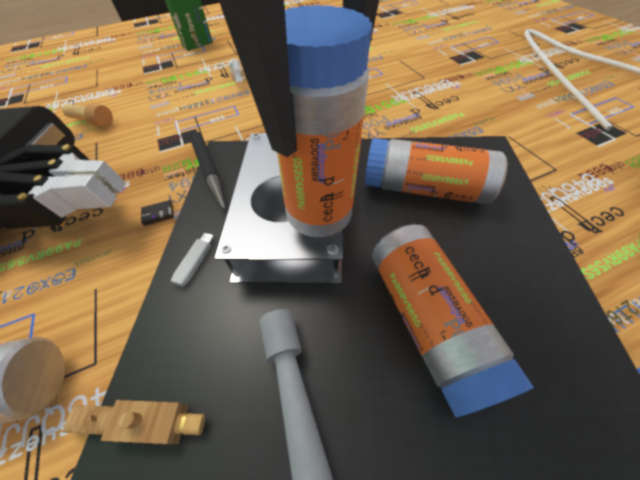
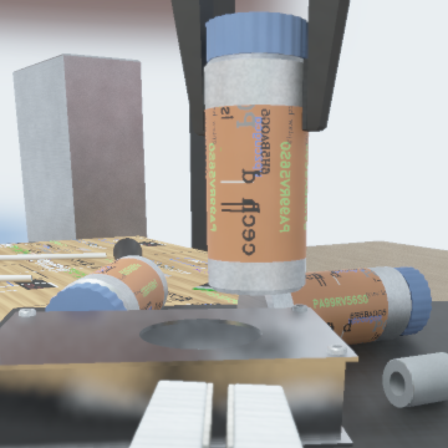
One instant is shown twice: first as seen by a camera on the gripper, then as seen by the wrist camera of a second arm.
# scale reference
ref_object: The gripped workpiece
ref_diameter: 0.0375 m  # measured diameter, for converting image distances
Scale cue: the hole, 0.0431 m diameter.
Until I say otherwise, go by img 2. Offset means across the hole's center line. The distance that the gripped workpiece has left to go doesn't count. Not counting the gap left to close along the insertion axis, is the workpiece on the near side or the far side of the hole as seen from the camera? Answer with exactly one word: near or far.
far

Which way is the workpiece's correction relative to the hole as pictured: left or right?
Left

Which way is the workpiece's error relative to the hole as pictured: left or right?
Right

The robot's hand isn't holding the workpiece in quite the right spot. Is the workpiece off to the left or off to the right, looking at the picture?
It's off to the right.

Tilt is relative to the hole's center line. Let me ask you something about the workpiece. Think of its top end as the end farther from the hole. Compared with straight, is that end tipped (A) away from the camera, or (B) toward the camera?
A

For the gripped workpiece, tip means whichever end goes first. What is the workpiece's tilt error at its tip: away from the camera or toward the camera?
The tip is off by 2° toward the camera.
